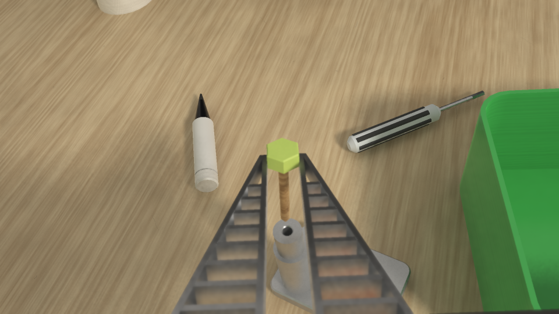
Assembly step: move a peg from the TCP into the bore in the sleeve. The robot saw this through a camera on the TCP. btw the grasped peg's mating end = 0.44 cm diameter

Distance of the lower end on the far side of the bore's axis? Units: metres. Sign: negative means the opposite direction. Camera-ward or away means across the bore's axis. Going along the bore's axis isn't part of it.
0.0001
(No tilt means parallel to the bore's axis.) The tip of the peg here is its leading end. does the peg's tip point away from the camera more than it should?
no
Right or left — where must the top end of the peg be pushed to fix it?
It must be pushed to the left.
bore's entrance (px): x=287, y=230
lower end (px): x=285, y=220
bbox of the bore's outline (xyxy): [282, 226, 292, 235]
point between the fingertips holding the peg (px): x=283, y=160
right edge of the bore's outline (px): x=292, y=229
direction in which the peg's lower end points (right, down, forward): [0.03, 0.73, 0.69]
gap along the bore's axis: 0.0092 m
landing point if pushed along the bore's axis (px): x=287, y=230
